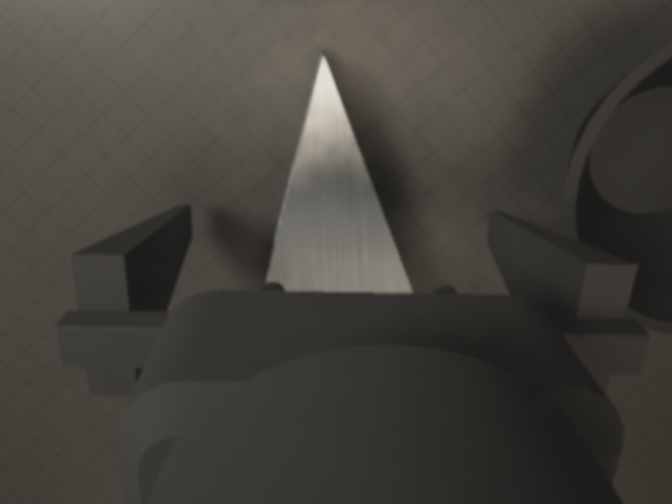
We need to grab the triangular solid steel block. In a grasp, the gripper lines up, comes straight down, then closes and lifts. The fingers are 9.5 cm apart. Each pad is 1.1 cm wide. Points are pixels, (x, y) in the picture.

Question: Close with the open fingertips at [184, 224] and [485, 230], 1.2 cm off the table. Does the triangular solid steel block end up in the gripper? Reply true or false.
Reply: true
